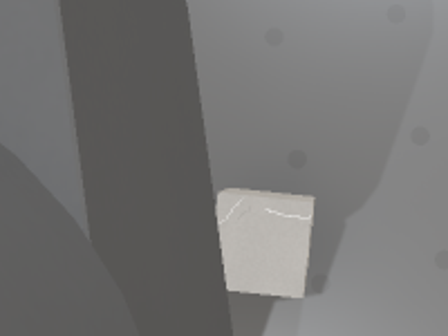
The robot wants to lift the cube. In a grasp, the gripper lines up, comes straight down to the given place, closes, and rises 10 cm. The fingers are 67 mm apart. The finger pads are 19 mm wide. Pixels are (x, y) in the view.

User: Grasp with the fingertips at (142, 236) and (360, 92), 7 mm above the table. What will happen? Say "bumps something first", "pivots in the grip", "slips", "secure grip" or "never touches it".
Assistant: slips
